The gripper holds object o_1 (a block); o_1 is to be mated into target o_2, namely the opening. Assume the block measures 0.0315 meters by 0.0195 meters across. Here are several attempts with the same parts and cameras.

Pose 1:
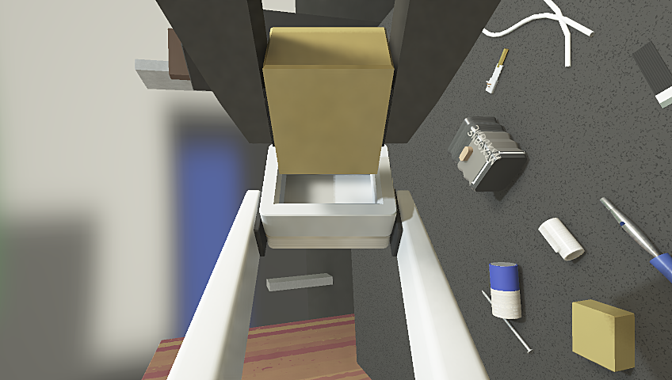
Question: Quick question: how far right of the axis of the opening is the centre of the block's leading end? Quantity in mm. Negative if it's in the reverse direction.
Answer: 0.0
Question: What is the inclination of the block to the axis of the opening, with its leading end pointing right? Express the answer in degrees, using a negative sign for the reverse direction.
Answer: 0
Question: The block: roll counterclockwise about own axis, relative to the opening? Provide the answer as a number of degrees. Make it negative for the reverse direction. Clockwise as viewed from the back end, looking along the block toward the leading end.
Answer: 0
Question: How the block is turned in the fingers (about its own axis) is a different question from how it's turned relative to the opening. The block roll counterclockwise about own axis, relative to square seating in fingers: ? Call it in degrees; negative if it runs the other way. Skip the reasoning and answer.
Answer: 0

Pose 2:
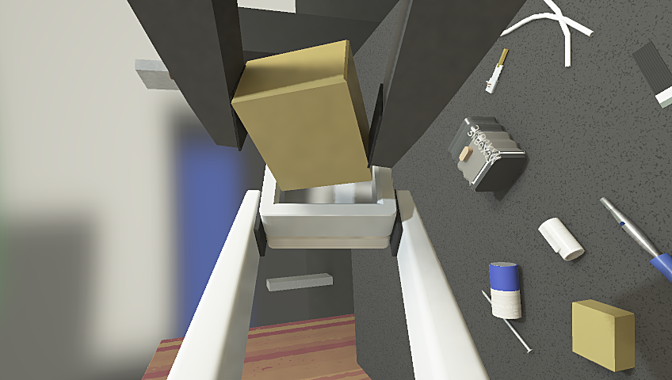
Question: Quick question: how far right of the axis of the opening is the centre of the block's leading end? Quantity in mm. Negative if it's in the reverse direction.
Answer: 0.0
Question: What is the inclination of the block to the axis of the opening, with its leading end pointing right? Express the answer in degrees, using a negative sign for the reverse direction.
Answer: 15
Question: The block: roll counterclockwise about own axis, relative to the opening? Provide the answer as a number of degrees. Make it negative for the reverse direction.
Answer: -4
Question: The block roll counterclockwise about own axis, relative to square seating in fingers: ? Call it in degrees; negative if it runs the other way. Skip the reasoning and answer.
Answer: 2

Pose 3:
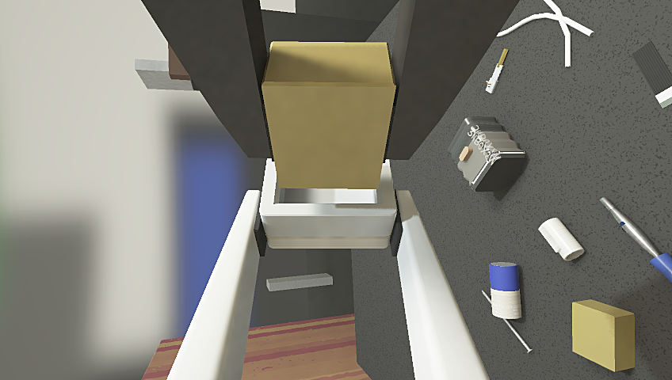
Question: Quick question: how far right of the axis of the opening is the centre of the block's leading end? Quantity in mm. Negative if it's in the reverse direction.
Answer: 0.2
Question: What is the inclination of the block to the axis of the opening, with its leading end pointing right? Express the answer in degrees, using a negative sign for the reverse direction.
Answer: 0
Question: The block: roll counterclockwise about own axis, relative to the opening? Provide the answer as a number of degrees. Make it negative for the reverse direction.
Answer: -1
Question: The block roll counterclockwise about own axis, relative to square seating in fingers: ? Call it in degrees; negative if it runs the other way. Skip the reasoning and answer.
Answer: 0
